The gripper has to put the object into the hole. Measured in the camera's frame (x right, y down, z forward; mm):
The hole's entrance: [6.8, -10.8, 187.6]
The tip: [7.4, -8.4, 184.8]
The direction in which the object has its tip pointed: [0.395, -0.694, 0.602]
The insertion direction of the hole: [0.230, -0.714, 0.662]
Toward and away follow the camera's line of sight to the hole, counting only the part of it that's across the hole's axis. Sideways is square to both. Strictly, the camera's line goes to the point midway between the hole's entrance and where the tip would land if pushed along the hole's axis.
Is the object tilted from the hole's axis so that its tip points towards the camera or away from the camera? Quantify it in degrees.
towards, 4 deg

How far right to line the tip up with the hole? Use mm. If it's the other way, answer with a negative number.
-1.3

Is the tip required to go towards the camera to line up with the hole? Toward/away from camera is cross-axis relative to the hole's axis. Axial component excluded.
no

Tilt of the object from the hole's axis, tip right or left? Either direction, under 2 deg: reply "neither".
right
